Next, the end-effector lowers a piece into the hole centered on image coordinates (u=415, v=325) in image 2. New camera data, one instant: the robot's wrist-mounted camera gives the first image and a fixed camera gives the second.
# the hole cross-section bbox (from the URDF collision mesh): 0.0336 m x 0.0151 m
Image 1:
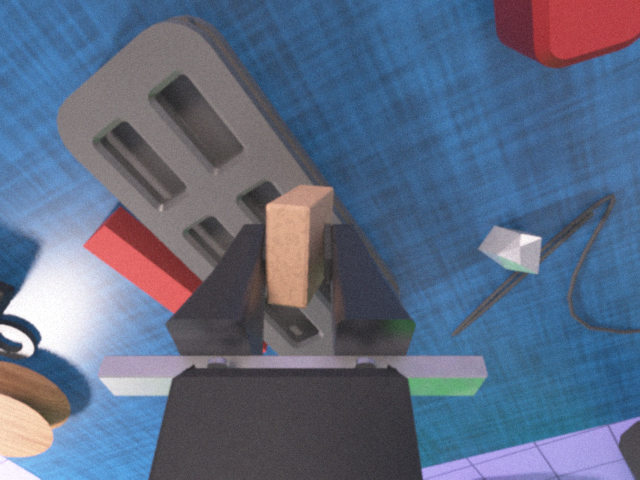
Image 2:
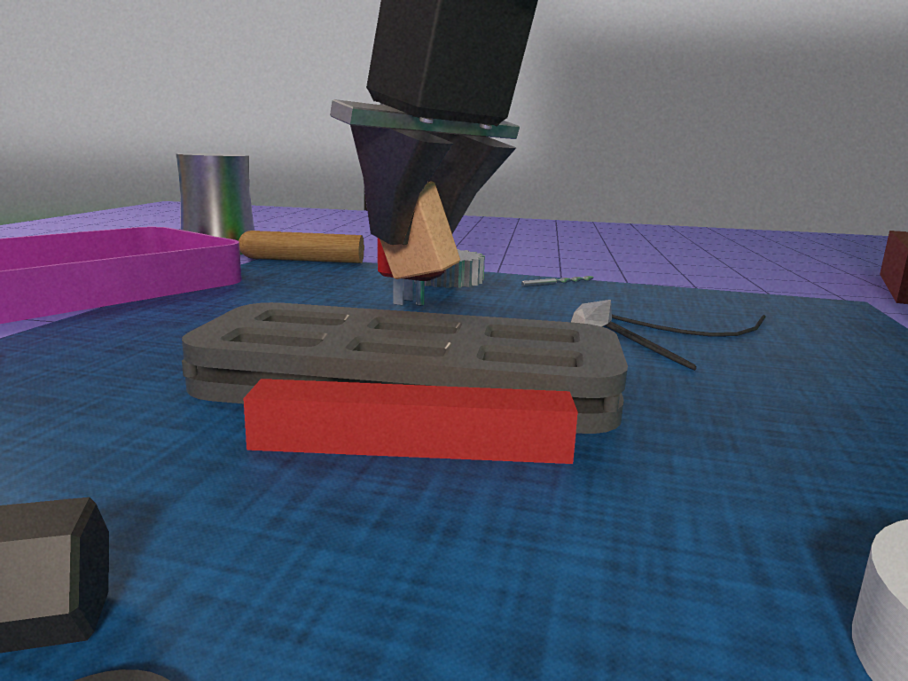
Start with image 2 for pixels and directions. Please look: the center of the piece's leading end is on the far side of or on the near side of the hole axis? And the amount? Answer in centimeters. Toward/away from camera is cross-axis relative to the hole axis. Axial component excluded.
1.75 cm to the far side

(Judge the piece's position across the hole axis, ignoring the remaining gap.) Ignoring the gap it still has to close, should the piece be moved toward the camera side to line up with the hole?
Yes

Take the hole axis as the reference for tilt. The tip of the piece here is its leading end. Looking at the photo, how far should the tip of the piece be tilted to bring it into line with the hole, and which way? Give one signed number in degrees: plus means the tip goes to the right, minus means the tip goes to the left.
-20°

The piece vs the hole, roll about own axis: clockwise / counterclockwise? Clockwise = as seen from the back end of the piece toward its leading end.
Clockwise

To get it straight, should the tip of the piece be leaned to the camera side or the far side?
Lean it 3° to the far side.

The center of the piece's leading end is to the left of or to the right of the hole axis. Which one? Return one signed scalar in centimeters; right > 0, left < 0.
0.46

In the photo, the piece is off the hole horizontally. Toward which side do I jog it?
The left side
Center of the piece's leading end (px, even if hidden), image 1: (315,228)
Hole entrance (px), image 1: (278,221)
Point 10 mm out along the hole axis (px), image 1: (276,234)
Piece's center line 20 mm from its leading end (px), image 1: (300,243)
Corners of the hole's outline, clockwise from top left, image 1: (238,200), (268,181), (316,241), (287,257)
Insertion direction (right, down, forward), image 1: [0.03, -0.56, 0.83]
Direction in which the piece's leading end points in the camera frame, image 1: [0.23, -0.29, 0.93]
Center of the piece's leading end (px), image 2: (427,271)
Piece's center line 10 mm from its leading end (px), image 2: (419,248)
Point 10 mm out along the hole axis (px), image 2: (415,301)
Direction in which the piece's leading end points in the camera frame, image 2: [0.32, 0.92, 0.25]
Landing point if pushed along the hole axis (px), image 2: (426,314)
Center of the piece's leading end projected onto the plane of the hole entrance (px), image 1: (316,202)

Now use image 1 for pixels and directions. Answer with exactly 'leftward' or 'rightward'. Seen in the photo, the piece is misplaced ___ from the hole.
rightward

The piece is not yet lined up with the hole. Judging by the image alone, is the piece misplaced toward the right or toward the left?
Toward the right

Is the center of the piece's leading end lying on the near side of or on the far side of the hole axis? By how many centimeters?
1.10 cm to the near side

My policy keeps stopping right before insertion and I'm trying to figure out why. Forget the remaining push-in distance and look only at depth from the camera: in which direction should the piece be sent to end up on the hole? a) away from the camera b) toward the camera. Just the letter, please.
a
